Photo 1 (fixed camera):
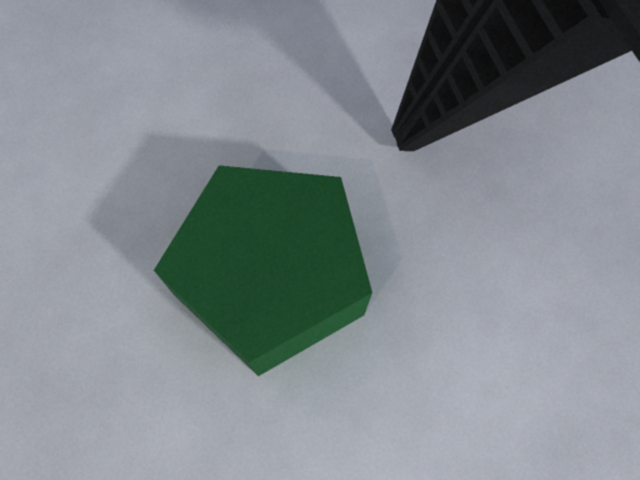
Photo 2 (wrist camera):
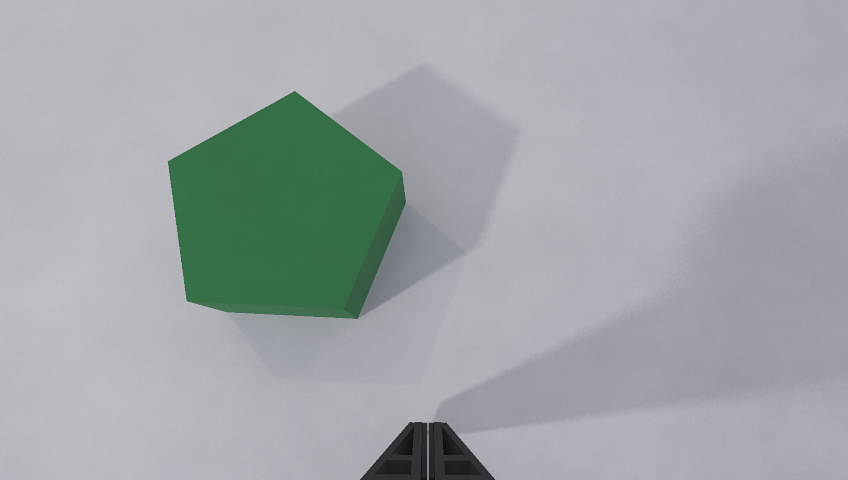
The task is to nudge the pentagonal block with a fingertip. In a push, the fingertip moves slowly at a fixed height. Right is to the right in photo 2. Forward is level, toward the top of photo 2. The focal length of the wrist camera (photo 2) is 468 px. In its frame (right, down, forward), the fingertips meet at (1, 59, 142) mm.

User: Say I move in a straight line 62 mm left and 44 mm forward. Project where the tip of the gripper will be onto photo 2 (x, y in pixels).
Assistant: (240, 289)

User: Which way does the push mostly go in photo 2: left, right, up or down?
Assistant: left

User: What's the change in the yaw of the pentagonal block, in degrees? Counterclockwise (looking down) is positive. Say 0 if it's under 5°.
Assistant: -19

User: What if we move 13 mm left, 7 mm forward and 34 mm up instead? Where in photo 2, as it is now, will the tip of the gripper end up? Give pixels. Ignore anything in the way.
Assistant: (374, 423)

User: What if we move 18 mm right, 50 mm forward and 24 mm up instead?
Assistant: (491, 255)
